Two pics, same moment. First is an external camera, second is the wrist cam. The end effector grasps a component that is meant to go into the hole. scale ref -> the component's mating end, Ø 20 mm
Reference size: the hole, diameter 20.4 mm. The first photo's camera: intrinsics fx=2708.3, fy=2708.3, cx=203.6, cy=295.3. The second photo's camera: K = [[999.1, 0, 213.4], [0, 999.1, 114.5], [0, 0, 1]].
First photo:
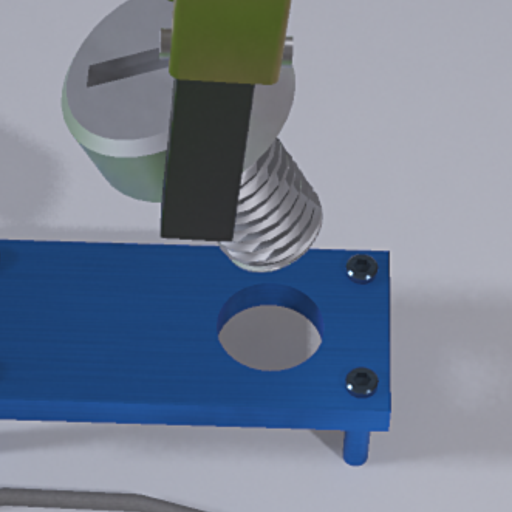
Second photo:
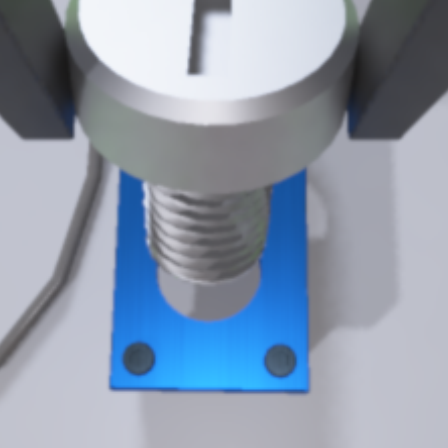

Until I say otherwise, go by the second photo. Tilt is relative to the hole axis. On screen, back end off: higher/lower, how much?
Higher, 25°
